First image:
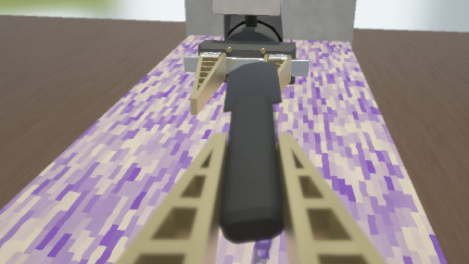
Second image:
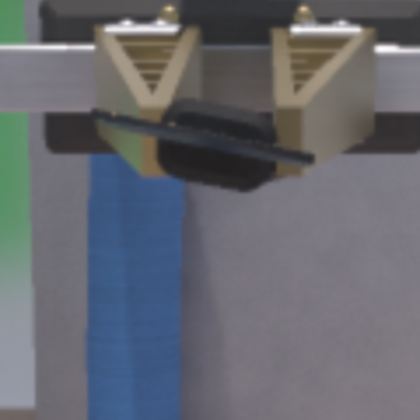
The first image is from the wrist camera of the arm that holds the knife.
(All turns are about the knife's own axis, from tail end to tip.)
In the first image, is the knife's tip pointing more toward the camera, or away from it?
Away
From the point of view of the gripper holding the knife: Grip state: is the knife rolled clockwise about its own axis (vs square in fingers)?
No
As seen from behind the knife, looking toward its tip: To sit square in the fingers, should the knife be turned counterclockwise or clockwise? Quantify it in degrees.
Clockwise, 12°
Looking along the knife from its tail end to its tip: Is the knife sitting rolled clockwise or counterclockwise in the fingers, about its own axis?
Counterclockwise
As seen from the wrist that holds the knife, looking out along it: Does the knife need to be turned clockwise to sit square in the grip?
Yes
